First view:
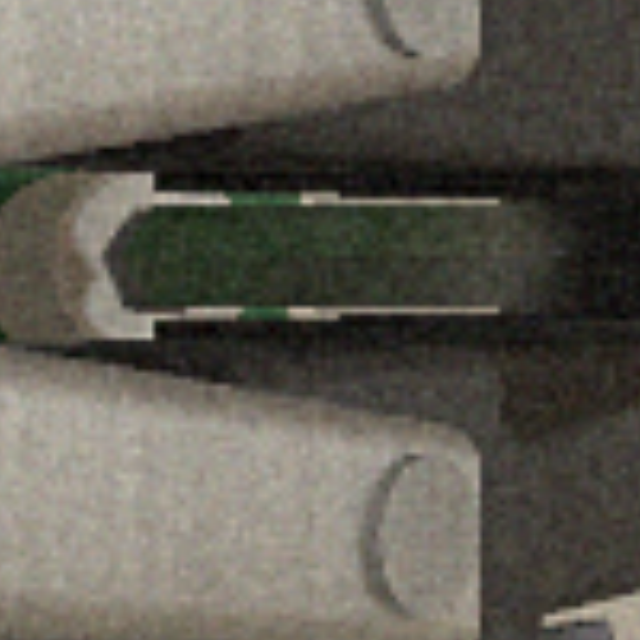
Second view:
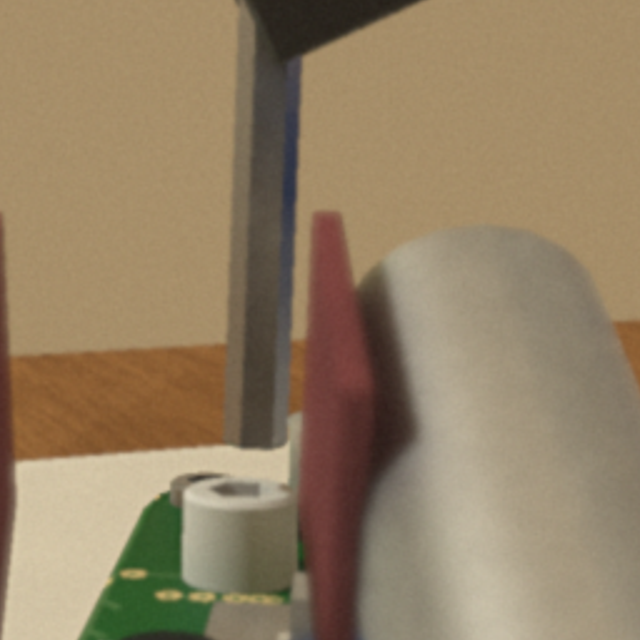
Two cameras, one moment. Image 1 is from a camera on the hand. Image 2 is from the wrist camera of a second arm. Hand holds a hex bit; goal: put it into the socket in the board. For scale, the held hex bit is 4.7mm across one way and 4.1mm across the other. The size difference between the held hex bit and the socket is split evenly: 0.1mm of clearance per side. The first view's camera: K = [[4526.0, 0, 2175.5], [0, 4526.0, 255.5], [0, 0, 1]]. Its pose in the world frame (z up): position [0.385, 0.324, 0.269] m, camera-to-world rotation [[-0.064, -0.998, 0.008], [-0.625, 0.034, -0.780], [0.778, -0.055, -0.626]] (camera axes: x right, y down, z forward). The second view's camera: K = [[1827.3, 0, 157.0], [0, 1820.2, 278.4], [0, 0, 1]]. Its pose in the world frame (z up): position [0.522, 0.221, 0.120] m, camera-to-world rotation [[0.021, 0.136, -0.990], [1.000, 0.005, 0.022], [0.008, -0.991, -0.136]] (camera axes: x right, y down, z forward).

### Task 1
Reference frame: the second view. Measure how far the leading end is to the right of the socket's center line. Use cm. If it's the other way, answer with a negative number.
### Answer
+0.10

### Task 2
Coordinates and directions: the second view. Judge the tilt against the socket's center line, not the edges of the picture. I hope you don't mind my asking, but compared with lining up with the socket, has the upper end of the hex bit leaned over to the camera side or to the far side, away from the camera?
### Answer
Far side

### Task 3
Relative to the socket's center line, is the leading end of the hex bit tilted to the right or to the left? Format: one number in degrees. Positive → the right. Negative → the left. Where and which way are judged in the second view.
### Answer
-1.3
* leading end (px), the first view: [175, 255]
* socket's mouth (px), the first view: [158, 262]
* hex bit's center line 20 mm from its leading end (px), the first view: [427, 255]
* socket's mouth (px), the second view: [240, 489]
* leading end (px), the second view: [255, 445]
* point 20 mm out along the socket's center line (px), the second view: [244, 219]
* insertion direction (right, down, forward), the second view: [-0.01, 0.99, 0.14]
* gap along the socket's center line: 0.33 cm
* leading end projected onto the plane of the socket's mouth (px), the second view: [254, 489]
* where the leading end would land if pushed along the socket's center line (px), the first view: [135, 260]

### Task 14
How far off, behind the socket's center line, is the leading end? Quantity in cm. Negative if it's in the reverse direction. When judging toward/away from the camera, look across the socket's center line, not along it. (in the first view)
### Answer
-0.10
